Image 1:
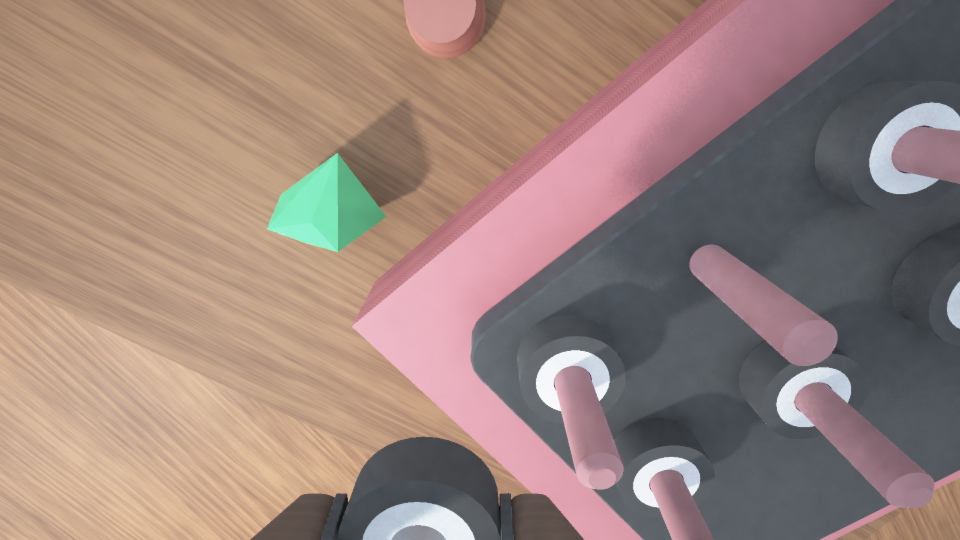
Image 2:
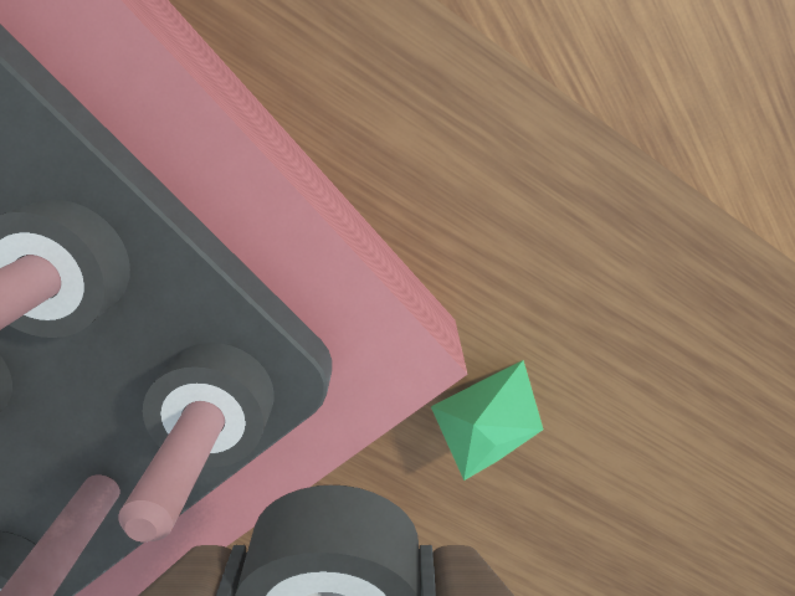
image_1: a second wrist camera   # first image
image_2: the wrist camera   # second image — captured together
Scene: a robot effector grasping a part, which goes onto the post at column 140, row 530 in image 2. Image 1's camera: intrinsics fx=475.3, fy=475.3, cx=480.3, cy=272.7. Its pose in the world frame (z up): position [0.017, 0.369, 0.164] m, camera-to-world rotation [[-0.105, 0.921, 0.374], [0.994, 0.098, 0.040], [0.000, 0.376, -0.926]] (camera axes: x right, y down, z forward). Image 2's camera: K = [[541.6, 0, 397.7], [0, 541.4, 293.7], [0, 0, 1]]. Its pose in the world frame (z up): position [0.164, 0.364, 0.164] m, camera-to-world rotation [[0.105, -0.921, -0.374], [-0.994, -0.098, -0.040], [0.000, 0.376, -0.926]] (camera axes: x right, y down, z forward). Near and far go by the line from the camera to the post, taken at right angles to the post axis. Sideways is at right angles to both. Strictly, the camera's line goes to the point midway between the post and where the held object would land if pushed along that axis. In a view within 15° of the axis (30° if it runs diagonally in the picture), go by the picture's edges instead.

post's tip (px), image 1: (602, 479)
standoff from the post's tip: 3.1 mm

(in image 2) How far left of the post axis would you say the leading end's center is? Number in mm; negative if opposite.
-31.5

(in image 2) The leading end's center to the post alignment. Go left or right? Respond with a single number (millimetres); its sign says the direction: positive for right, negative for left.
-31.5

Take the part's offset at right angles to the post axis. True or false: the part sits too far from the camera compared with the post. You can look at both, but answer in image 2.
False
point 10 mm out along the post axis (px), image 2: (112, 580)

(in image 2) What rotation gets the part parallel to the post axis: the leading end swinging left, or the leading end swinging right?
right

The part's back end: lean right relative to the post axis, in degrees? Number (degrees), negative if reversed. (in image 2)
2

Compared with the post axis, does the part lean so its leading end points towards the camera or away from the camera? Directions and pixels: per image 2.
towards

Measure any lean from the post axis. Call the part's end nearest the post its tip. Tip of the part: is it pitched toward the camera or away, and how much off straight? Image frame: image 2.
Toward, 6°
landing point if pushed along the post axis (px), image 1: (428, 483)
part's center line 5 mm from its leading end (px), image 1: (423, 516)
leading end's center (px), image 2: (336, 539)
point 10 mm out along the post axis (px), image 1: (615, 523)
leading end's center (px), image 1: (426, 496)
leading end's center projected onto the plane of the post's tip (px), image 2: (338, 525)
